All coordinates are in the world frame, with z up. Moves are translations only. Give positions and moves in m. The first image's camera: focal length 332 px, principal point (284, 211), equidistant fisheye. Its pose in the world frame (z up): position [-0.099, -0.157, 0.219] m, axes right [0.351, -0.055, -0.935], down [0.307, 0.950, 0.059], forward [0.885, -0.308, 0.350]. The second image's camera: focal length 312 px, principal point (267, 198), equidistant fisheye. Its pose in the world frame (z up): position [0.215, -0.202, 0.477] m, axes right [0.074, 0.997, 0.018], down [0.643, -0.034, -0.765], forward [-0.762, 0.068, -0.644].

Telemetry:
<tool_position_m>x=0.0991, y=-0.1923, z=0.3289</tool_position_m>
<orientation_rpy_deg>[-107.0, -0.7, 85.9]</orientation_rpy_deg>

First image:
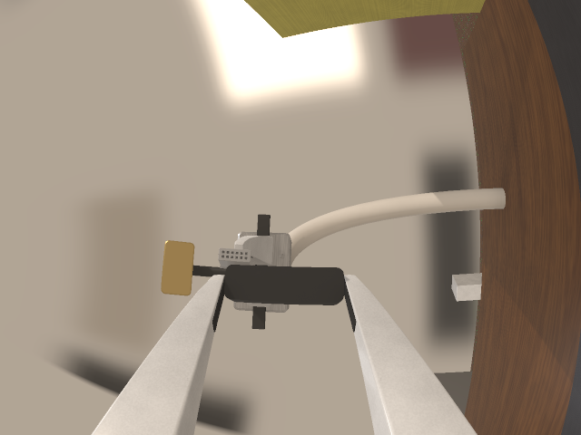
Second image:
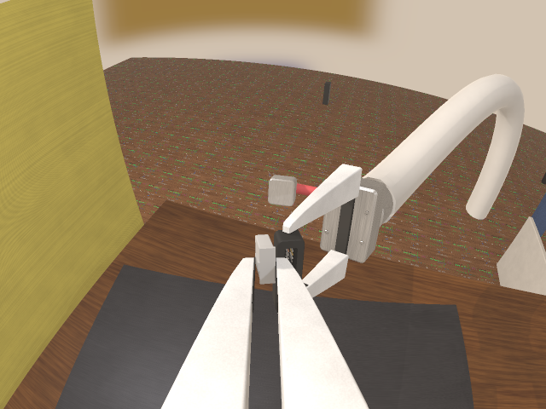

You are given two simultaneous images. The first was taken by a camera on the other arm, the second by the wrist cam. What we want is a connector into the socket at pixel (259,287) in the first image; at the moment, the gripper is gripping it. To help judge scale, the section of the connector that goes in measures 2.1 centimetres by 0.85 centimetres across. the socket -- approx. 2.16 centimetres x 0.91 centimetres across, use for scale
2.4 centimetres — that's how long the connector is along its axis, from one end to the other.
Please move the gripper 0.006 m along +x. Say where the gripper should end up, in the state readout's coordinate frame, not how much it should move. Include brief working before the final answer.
Now at x=0.0991, y=-0.1923, z=0.3289
Move by x=0.0060, y=0.0000, z=0.0000
x: 0.0991 + 0.0060 = 0.1051
y: -0.1923 + 0.0000 = -0.1923
z: 0.3289 + 0.0000 = 0.3289
Answer: x=0.1051, y=-0.1923, z=0.3289
